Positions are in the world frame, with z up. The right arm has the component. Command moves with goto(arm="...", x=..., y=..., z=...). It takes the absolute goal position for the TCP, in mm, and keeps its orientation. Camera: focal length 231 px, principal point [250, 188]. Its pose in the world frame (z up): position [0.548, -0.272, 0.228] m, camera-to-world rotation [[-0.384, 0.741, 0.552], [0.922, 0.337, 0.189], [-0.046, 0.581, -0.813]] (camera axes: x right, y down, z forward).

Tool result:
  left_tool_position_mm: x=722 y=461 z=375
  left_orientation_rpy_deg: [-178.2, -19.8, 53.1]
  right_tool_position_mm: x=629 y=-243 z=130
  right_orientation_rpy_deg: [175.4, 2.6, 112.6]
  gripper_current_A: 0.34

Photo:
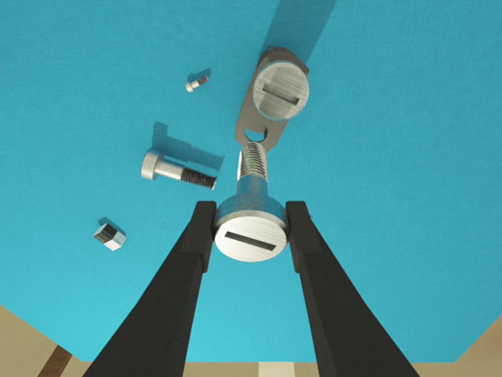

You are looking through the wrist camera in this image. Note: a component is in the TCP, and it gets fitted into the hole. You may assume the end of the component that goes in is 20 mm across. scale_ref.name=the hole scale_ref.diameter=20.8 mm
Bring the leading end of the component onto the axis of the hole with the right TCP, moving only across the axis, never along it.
goto(arm="right", x=629, y=-242, z=130)
